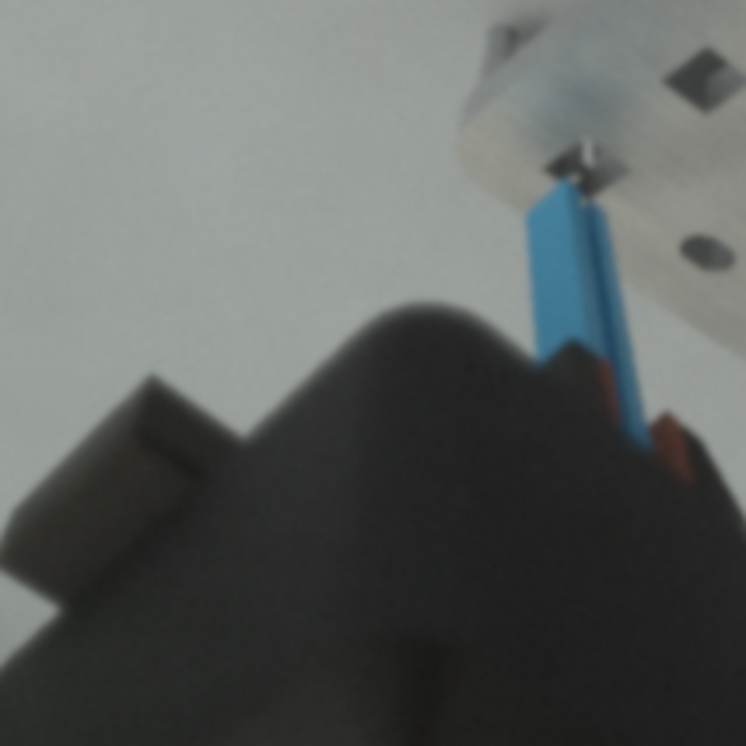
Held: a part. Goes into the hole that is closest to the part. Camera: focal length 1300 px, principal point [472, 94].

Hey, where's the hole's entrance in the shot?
[586, 170]
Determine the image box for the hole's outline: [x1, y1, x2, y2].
[541, 140, 631, 198]
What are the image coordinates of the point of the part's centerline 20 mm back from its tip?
[575, 287]
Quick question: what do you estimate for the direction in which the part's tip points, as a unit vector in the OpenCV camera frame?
[0.00, -0.40, 0.91]
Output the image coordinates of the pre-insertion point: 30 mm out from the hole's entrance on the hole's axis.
[573, 336]
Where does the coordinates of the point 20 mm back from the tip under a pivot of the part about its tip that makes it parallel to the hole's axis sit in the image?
[555, 322]
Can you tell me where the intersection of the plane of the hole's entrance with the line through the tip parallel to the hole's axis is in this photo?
[568, 180]
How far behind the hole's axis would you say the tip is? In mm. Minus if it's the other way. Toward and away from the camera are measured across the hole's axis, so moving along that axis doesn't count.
2.4
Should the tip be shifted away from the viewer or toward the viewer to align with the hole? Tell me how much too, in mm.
Toward, 2.4 mm
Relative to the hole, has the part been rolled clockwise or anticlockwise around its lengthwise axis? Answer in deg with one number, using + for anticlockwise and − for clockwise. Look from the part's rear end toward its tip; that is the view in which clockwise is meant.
-3
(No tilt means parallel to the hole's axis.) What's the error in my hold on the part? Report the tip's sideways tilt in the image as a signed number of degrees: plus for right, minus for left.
-6°
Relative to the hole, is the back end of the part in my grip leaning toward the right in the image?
Yes
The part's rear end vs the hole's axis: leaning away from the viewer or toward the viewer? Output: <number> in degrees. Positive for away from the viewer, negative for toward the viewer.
-18
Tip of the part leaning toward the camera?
No
